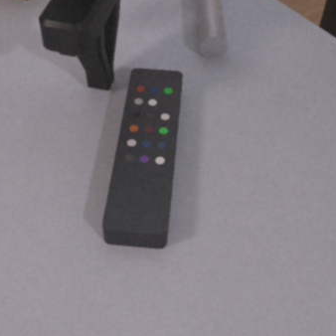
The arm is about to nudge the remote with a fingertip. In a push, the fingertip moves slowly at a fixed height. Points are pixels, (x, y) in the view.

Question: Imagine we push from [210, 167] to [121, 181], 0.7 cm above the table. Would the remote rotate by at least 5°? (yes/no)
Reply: yes
